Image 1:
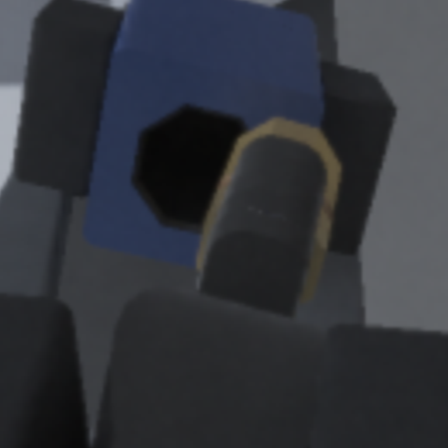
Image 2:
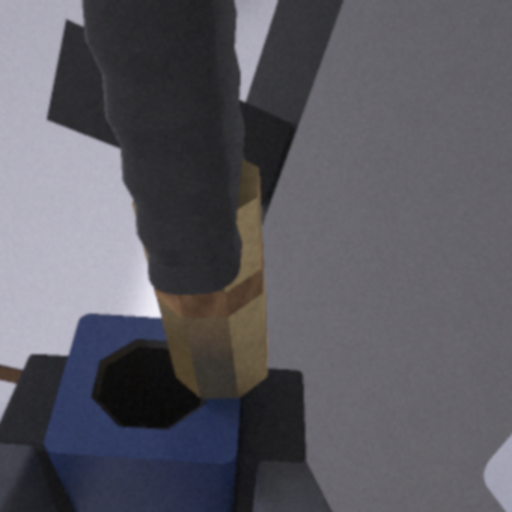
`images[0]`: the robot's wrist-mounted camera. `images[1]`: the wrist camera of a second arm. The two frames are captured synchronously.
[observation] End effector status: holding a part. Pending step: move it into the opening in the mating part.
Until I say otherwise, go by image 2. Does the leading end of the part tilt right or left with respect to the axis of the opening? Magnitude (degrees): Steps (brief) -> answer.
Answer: Leading end at (223, 365)
30 mm back along its center line: (176, 53)
If it were straight, that would be at (229, 56)
The difference has a component of 52.0 px left
At about 15.46 px/mm, that's 52.0 / 15.46 = 3.4 mm
Its rear end leans asin(3.4 / 30) = 7° that way, so its leading end points right
So: 7° right
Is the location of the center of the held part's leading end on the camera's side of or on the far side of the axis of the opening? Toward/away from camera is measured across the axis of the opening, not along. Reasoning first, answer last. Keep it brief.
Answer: Image 2: leading end at (223, 365), opening at (151, 382)
Image 1: leading end at (285, 171), opening at (200, 172)
Let g be the gap along the axis, d the offset away from image 2's camera, and s the offset to the right in image 2
s ≈ 7.9 mm
In image 2 it looks 0.8 mm out along the axis: 0.64 g + 0.77 d - 0.08 s = 0.8
In image 1 it looks -1.2 mm out along the axis: 0.38 g - 0.92 d - 0.05 s = -1.2
Solving: g = 0.8 mm, d = 1.2 mm
So: far side
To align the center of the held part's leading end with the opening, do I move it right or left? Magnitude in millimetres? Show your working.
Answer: Leading end at (223, 365), opening at (151, 382)
Gap along the axis ≈ 0.7 mm
Pushed straight in, it lands at (222, 369)
Its miss has a component of 72.2 px right
Scale that way ≈ 9.18 px/mm
Offset = 72.2 / 9.18 = 7.9 mm
So: 7.9 mm left
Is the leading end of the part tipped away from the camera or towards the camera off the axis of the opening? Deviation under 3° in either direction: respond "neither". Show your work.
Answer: If it were straight, the part would be seen about 41° from end-on
It's seen about 43° from end-on
Its rear end leans 43 - 41 = 2° away from the camera, so its leading end points towards the camera
So: neither
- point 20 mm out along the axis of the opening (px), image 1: (189, 268)
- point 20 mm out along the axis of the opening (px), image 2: (127, 219)
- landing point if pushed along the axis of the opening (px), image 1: (285, 168)
